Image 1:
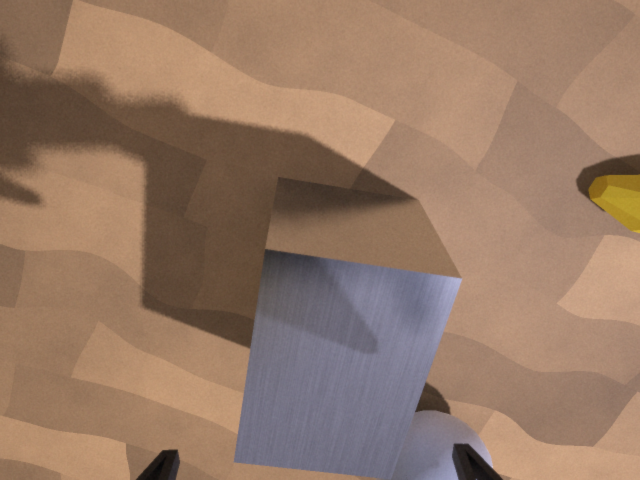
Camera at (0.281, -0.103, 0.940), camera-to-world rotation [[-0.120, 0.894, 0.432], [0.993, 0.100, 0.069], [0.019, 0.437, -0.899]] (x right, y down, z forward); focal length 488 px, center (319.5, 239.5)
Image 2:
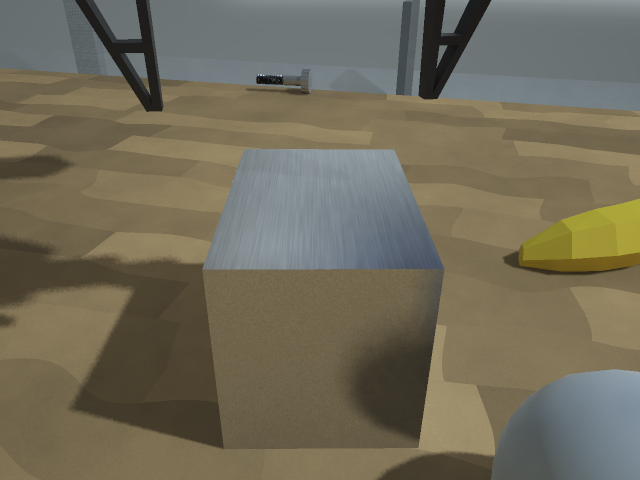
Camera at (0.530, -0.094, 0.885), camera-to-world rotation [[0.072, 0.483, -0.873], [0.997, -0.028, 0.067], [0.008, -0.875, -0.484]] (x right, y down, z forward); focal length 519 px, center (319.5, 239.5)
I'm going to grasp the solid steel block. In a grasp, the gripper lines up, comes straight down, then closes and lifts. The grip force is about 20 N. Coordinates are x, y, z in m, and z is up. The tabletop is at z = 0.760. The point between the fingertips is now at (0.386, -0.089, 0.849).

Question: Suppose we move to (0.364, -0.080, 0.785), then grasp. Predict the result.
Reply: It swings in the fingers, since they grip too far from its center of mass.

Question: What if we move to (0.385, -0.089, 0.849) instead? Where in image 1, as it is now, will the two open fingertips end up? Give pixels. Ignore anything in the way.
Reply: (178, 453) and (453, 447)

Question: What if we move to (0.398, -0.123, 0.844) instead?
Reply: (61, 460) and (320, 455)

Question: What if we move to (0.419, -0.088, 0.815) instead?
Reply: (205, 441) and (408, 437)

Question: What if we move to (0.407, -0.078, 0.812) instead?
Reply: (236, 410) and (441, 406)

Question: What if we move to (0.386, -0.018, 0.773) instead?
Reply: (399, 314) and (573, 311)
